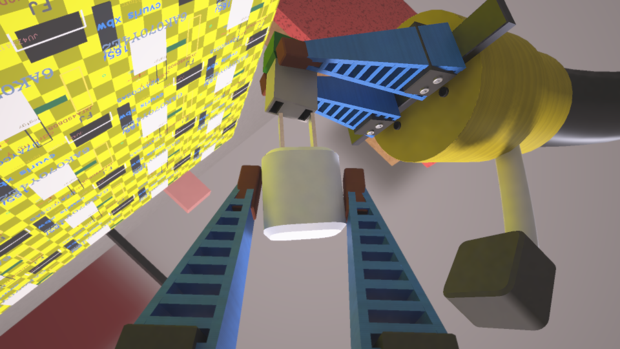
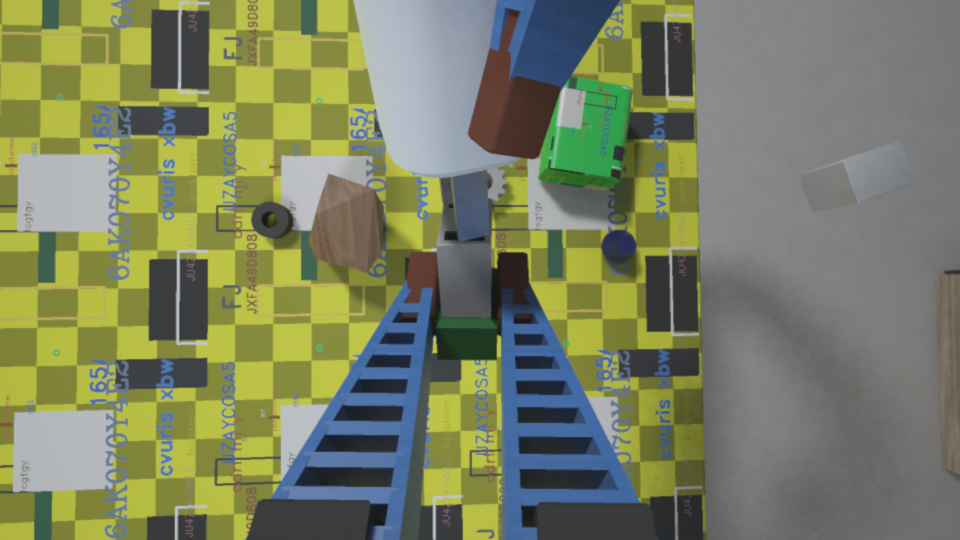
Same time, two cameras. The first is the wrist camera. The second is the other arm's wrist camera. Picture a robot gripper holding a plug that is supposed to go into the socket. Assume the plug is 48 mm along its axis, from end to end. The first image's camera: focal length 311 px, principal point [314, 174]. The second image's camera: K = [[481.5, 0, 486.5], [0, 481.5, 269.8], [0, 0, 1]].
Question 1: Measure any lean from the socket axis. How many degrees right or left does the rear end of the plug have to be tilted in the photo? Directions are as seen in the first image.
4° left.

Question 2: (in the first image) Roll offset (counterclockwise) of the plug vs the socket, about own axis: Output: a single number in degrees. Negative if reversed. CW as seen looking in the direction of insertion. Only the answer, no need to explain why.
+18

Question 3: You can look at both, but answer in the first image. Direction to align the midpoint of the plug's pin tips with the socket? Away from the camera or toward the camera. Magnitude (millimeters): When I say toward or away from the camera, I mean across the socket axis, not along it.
toward, 1 mm

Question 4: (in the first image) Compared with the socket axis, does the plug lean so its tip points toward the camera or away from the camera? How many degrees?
toward, 4°

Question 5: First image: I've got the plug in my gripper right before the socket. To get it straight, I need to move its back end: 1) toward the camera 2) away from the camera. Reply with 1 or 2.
1

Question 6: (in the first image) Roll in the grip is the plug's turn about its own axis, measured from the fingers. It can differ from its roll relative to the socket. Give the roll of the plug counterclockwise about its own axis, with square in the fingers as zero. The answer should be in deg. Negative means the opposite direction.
-9

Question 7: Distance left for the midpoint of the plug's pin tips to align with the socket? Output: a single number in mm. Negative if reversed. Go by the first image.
+2

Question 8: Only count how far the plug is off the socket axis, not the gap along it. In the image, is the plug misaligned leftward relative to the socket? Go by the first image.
No
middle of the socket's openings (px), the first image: [291, 111]
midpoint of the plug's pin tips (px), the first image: [295, 115]
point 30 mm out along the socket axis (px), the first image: [289, 179]
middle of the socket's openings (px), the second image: [466, 219]
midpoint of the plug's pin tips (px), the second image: [464, 218]
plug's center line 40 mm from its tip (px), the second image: [446, 5]
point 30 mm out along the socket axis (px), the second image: [461, 71]
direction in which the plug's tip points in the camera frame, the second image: [0.04, 0.72, 0.69]
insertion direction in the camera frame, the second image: [0.00, 0.79, 0.62]
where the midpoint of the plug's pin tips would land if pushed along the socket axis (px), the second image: [465, 224]
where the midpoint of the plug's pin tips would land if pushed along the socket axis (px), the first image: [295, 112]

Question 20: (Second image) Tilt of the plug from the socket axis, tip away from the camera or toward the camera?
away

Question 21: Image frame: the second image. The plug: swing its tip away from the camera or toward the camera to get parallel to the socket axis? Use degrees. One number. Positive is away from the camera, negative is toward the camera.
-6
